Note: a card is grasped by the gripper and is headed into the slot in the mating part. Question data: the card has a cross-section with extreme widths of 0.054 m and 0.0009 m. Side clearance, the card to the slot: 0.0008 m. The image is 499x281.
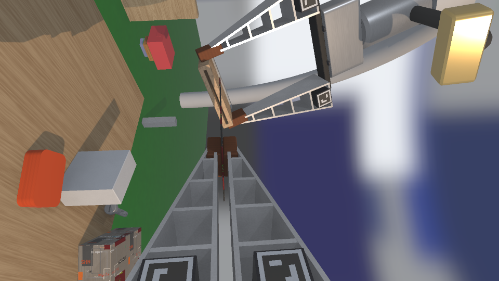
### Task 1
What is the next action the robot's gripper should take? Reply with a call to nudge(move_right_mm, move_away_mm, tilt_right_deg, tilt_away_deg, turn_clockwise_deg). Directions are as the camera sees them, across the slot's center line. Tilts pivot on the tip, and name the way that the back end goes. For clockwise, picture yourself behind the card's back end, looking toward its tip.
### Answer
nudge(-3.2, -1.6, 1, 5, -18)
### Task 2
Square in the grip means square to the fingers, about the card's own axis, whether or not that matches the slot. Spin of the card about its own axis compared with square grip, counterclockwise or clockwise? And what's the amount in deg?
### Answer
0°
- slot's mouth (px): [216, 99]
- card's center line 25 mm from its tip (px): [221, 121]
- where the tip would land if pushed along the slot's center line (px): [220, 100]
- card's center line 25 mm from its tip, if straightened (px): [222, 123]
